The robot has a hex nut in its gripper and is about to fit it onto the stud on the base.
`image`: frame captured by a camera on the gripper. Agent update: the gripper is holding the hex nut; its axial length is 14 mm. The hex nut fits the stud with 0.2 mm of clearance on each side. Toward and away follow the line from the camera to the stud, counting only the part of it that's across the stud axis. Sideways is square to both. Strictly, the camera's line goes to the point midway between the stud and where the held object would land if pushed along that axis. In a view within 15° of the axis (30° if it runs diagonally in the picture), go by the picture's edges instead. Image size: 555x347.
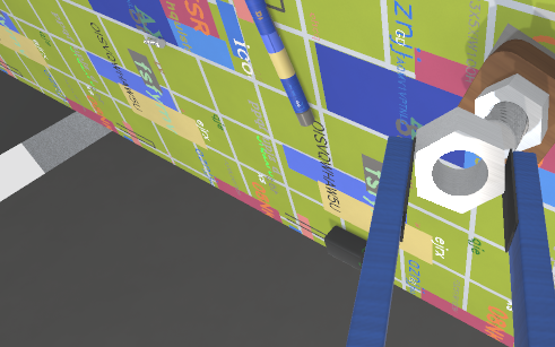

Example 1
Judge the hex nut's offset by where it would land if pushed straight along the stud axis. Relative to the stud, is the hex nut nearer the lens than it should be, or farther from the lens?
Nearer
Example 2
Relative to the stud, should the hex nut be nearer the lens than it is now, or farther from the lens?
Farther
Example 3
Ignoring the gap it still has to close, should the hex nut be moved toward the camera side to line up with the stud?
No
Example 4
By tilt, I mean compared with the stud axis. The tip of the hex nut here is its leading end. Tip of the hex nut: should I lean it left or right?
Right.
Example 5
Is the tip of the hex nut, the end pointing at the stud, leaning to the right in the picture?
No
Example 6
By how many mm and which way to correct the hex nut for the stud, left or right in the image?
8 mm right
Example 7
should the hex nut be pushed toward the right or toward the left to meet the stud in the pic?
toward the right
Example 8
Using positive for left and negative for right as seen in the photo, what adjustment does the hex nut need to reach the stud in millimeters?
-8 mm
